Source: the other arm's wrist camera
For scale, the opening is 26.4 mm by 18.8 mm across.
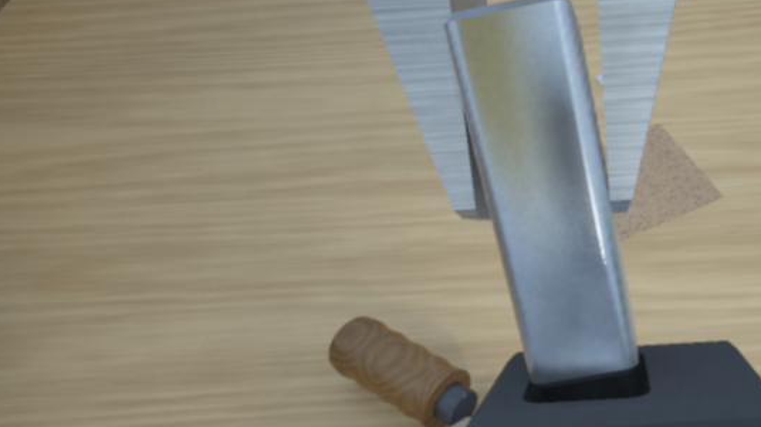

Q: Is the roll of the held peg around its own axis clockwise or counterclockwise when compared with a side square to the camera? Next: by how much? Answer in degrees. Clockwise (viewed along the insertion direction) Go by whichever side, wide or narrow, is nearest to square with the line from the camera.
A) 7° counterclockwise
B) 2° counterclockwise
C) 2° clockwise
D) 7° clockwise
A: D

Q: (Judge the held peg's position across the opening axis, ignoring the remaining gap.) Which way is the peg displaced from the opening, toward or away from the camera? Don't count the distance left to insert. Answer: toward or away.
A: away

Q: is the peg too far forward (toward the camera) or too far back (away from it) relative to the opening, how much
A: too far back, 4.0 mm

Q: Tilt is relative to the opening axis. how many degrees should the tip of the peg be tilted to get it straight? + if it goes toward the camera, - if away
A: +4°

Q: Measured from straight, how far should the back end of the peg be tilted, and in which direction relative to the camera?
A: 4°, away from the camera

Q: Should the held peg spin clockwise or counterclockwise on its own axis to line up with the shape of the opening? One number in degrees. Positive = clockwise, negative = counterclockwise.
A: -1

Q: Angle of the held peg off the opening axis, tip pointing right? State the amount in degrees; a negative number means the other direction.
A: +8

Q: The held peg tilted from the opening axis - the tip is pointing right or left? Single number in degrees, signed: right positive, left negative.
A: +8
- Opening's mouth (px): (589, 374)
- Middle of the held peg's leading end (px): (589, 356)
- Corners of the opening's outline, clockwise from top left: (540, 356), (643, 350), (652, 397), (518, 404)
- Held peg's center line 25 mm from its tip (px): (557, 208)
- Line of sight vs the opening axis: 74°
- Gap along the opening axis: 1.9 mm
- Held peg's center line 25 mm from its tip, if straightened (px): (578, 204)
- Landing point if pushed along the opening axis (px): (589, 367)
